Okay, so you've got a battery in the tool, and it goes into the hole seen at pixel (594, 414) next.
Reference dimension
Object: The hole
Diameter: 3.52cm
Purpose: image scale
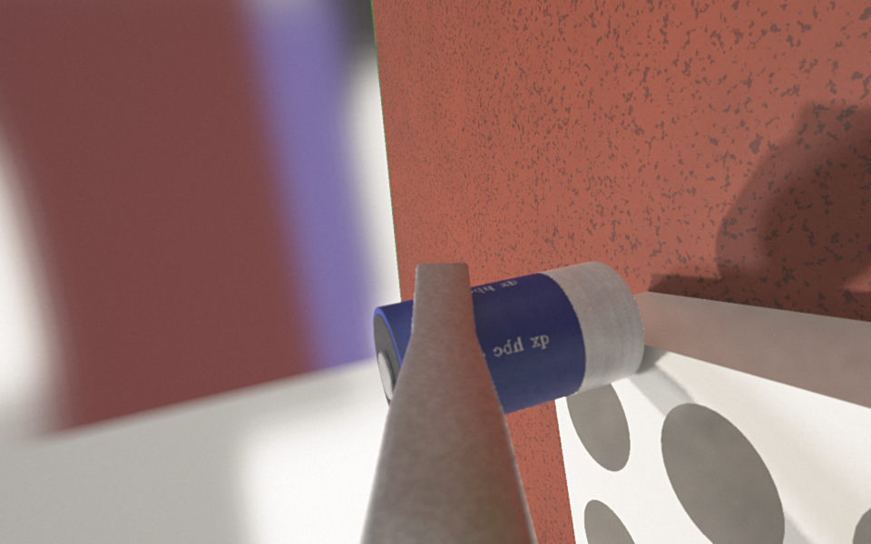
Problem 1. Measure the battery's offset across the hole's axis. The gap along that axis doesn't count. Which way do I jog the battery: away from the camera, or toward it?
away
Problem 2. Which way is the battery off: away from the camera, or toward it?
toward
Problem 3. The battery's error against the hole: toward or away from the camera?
Toward
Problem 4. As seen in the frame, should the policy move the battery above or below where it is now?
Below
